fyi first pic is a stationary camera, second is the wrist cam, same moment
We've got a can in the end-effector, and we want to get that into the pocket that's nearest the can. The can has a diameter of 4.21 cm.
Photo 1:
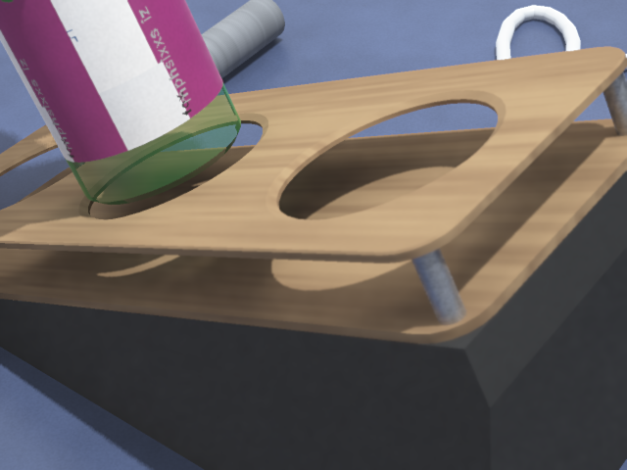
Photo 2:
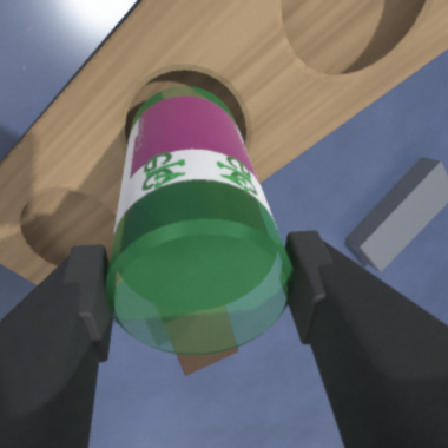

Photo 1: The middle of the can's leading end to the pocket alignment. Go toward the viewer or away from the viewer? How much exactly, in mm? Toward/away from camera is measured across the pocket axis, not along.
toward, 0.8 mm
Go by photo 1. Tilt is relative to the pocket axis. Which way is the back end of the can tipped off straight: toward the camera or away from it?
The back end is tipped toward the camera.
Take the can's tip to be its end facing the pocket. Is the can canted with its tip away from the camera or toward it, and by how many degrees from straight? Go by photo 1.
Tip away from the camera, 2°
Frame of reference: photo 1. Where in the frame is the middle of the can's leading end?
(166, 162)
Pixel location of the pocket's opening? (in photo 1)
(173, 164)
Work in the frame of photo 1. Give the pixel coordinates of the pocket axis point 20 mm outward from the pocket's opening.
(136, 92)
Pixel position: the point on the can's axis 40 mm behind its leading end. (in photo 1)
(91, 15)
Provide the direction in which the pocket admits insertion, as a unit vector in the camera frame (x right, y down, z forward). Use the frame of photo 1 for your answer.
[0.40, 0.84, 0.38]
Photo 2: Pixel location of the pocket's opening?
(186, 138)
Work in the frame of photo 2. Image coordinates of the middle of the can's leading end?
(184, 143)
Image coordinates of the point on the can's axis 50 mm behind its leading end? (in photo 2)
(192, 213)
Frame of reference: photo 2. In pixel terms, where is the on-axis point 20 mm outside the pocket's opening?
(186, 162)
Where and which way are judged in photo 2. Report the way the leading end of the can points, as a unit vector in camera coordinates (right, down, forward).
[-0.10, -0.69, 0.72]
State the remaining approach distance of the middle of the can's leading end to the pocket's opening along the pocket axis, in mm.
0.9 mm
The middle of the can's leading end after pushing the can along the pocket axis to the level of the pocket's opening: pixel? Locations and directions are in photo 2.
(184, 142)
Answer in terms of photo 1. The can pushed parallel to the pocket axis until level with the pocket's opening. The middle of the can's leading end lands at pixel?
(167, 166)
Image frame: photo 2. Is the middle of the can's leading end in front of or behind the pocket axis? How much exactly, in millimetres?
behind, 1.5 mm
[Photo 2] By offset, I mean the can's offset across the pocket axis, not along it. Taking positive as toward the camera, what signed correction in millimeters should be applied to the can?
+1.5 mm
